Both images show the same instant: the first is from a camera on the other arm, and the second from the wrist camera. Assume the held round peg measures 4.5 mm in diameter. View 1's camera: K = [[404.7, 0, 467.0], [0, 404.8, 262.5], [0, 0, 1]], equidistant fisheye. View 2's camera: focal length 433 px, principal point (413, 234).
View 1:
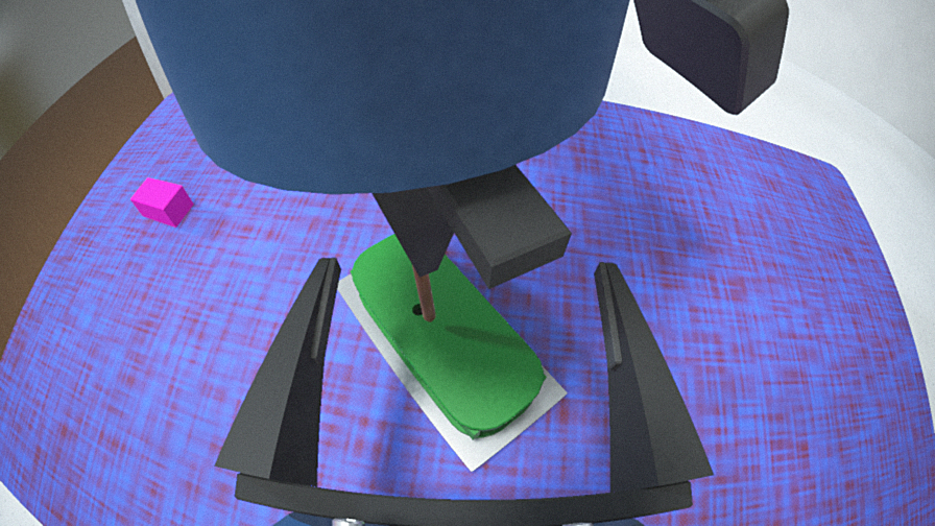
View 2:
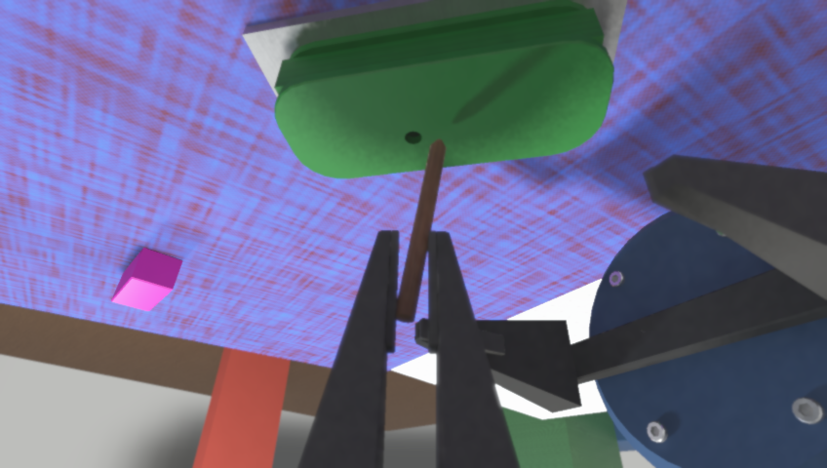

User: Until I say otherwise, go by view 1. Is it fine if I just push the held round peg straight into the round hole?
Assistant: Not yet. Tilt the held round peg's tail end 2° to the right and 9° nearer to the camera, pivoting on its tip. Move the held round peg 3.7 mm to the left and 6.5 mm further from the camera. Then guide it straight in.
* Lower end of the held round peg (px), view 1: (430, 320)
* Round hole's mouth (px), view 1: (418, 309)
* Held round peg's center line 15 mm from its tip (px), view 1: (425, 294)
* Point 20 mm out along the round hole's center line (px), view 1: (413, 281)
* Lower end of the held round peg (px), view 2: (439, 141)
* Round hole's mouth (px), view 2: (413, 137)
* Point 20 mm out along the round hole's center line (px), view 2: (412, 193)
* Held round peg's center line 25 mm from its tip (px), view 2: (425, 212)
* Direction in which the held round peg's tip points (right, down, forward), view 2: [0.17, -0.82, 0.55]
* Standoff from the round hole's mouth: 3.0 mm
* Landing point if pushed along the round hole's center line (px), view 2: (439, 133)
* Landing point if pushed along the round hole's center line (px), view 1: (430, 323)
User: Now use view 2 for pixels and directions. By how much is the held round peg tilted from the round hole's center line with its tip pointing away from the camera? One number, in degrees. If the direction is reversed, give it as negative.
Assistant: 1
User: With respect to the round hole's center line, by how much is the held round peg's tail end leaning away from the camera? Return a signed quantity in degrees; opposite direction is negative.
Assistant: -1
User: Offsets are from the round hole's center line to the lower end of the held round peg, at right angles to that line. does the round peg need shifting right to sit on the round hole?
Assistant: no
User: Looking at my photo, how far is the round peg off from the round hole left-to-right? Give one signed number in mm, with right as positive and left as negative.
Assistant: +7.3 mm
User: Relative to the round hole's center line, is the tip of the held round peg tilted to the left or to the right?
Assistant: Right
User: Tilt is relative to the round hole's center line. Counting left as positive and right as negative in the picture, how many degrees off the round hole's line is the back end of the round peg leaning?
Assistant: 9°
